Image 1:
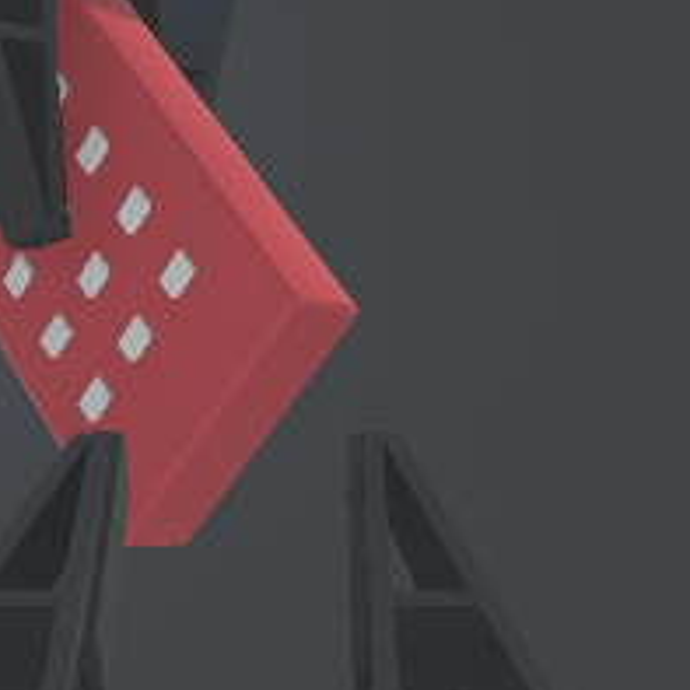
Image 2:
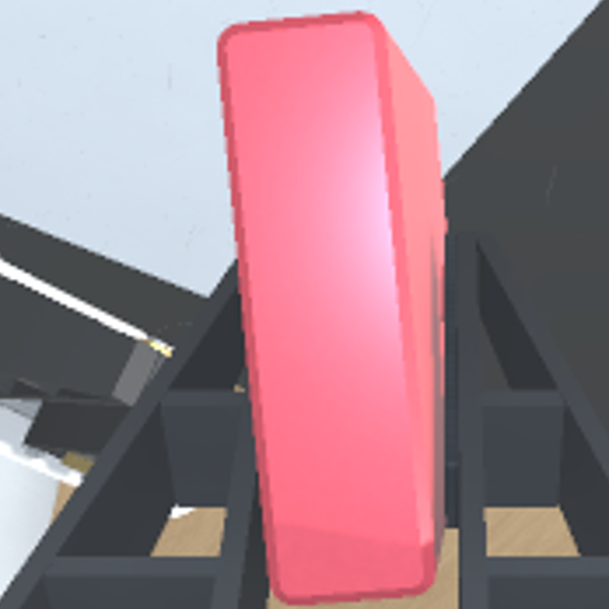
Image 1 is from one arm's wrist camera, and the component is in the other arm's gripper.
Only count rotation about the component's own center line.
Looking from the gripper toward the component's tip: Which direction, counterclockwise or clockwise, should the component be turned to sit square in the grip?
clockwise
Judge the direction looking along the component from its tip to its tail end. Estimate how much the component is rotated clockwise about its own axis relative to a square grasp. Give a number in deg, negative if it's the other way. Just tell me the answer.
5
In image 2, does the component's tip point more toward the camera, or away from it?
away
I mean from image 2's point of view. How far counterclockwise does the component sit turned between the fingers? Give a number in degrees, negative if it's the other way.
5
